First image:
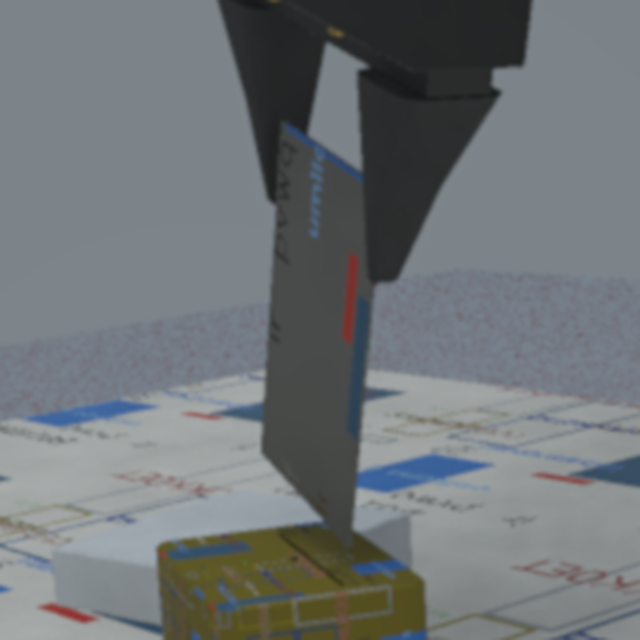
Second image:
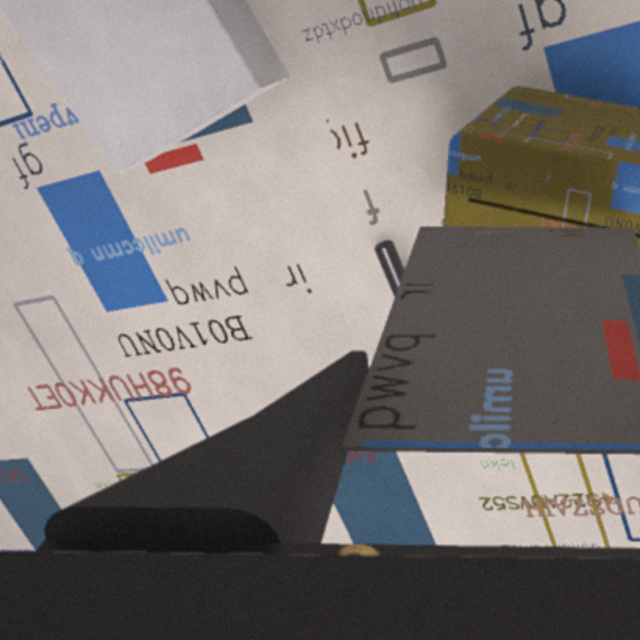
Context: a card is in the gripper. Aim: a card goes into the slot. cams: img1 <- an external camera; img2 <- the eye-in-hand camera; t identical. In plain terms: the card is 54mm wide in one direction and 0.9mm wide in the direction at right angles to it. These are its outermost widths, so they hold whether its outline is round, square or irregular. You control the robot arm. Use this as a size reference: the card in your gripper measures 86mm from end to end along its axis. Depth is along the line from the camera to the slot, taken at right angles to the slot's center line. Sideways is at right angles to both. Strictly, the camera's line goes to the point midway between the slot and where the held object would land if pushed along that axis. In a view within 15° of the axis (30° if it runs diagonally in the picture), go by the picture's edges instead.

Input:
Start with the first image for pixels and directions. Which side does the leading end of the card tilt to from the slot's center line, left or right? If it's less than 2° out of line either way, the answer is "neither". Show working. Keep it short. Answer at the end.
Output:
Leading end at (303, 498)
50 mm back along its center line: (318, 304)
If it were straight, that would be at (291, 292)
The difference has a component of 25.5 px right
At about 4.29 px/mm, that's 25.5 / 4.29 = 5.9 mm
Its tail end leans asin(5.9 / 50) = 7° that way, so its leading end points left
Answer: left
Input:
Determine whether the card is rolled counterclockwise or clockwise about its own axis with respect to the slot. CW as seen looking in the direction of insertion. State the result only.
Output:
counterclockwise
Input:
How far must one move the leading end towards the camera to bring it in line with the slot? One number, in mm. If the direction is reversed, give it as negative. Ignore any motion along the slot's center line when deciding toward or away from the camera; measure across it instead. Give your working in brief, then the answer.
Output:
The first image: leading end at (303, 498), slot at (309, 557)
The second image: leading end at (526, 228), slot at (563, 220)
Let g be the gap along the axis, d the offset away from the first image's camera, and s the offset to the right in the first image
s ≈ -0.6 mm
In the first image it looks 14.4 mm out along the axis: 0.97 g + 0.26 d = 14.4
In the second image it looks -7.3 mm across the axis (right is positive): -1.0 d - 0.04 s = -7.3
Solving: g = 12.9 mm, d = 7.3 mm
Answer: 7.3
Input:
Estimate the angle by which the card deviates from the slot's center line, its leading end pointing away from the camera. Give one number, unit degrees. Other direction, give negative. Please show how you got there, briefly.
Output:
If it were straight, the card would be seen about 77° from end-on
It's seen about 64° from end-on
Its tail end leans 77 - 64 = 13° towards the camera, so its leading end points away from the camera
Answer: 13
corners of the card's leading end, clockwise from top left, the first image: (262, 455), (265, 455), (348, 545), (345, 546)
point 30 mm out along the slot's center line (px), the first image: (302, 435)
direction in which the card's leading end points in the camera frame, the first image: [-0.04, 0.88, 0.47]
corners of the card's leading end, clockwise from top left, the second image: (425, 226), (627, 227), (626, 230), (425, 229)
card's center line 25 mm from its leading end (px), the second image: (525, 271)
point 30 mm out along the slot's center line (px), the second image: (536, 268)
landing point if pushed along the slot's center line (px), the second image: (538, 209)
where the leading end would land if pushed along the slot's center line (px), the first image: (306, 549)
